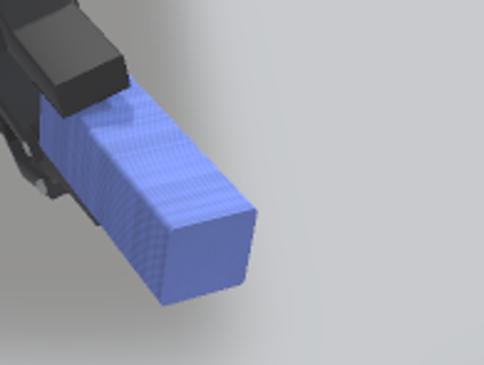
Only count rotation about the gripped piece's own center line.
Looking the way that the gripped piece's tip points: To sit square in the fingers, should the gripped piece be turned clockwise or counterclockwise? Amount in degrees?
clockwise, 16.9 degrees
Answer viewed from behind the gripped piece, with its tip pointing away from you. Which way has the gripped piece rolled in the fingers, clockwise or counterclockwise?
counterclockwise
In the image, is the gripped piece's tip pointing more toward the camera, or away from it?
toward
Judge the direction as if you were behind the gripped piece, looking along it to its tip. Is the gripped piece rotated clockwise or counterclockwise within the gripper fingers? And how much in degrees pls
counterclockwise, 16.9 degrees
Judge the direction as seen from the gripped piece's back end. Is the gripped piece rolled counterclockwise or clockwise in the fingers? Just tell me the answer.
counterclockwise
